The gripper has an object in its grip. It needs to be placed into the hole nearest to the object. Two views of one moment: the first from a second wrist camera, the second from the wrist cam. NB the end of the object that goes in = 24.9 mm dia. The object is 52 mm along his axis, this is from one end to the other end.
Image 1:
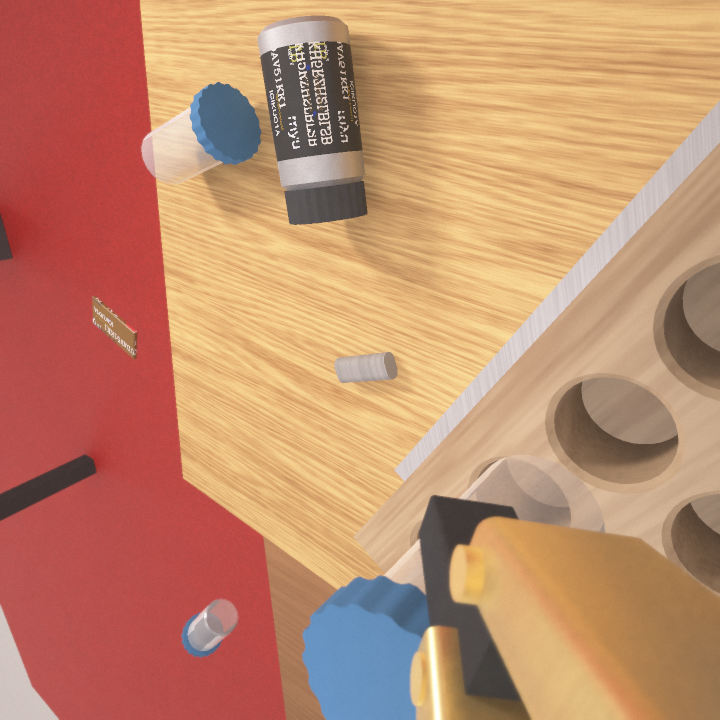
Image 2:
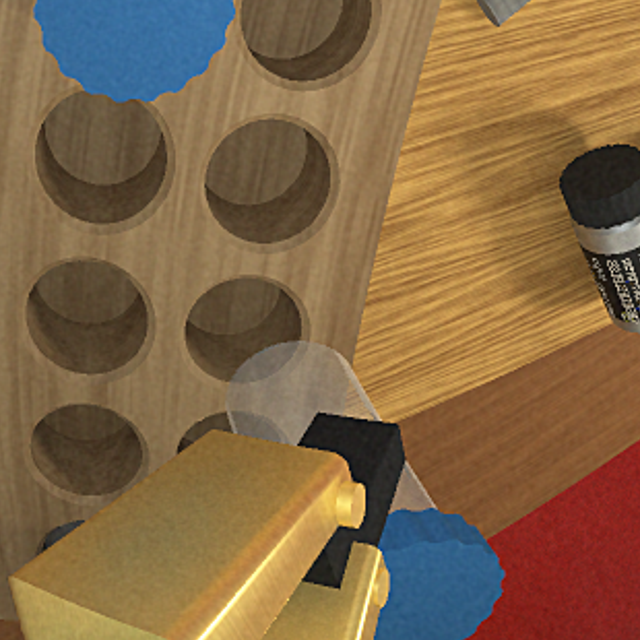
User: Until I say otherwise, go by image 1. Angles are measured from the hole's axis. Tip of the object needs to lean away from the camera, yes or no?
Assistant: No
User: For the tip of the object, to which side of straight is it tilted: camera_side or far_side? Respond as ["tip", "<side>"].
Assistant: ["tip", "far_side"]
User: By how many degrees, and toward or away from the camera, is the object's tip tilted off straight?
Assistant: 3 degrees, away from the camera.
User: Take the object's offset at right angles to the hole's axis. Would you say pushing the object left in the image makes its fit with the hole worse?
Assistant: Yes
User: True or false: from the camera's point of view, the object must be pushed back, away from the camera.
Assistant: False
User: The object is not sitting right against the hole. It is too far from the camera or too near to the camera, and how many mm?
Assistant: Too far from the camera, by 5.4 mm.
